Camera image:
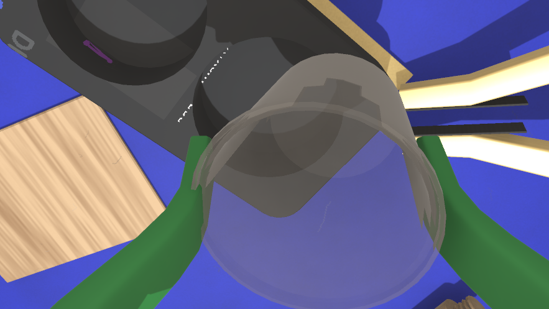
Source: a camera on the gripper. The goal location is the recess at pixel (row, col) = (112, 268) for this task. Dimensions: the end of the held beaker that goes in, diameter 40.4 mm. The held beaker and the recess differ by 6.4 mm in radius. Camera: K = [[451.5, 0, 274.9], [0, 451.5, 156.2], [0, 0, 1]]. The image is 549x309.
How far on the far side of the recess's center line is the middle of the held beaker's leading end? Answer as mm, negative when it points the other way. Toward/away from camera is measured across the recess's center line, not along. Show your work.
Leading end at (334, 120), recess at (268, 112)
Gap along the axis ≈ 24.6 mm
Pushed straight in, it lands at (325, 91)
Its miss has a component of 14.4 px closer to the camera
Scale that way ≈ 2.68 px/mm
Offset = 14.4 / 2.68 = 5.4 mm
So: -5.4
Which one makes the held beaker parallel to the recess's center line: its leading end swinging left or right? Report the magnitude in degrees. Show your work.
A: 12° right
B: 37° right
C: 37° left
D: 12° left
Leading end at (334, 120)
50 mm back along its center line: (311, 220)
If it were straight, that would be at (362, 222)
The difference has a component of 50.9 px left
At about 5.02 px/mm, that's 50.9 / 5.02 = 10.1 mm
Its tail end leans asin(10.1 / 50) = 12° that way, so its leading end points right
So: D
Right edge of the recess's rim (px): (343, 103)
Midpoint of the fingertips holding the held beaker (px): (313, 152)
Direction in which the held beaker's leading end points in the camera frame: [0.20, -0.47, 0.86]
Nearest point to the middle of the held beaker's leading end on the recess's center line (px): (267, 144)
